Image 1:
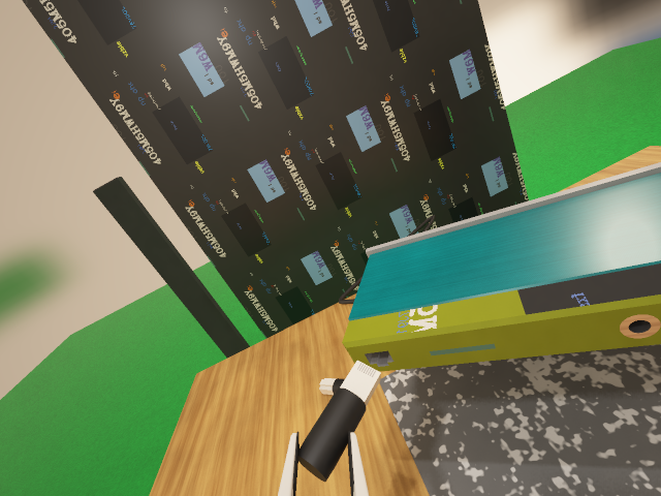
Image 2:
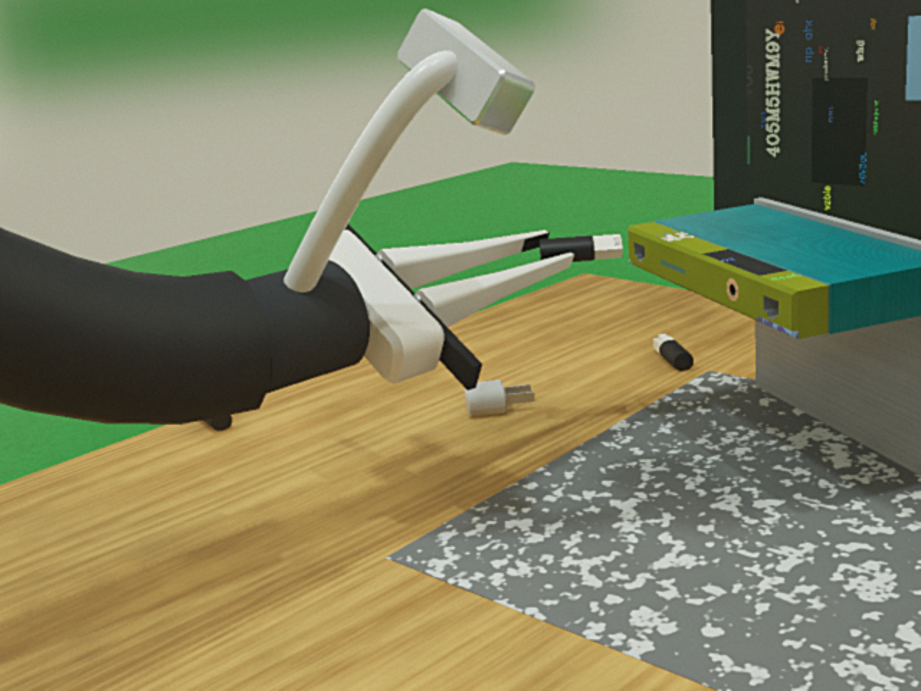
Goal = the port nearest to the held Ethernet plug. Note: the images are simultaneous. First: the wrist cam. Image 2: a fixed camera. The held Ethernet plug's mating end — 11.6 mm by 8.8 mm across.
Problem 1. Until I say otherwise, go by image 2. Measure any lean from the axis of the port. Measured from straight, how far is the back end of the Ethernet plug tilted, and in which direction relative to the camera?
19°, away from the camera

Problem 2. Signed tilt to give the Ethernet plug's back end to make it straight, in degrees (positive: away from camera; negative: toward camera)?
-19°

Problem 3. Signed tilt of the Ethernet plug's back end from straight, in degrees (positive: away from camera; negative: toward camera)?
+19°

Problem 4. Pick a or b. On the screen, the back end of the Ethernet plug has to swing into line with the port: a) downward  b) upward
a

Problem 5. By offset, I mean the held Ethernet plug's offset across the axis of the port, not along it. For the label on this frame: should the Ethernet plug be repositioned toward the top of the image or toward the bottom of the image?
Bottom

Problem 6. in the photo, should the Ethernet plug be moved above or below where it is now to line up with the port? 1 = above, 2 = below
2

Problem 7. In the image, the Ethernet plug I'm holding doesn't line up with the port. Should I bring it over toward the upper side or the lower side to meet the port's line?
lower
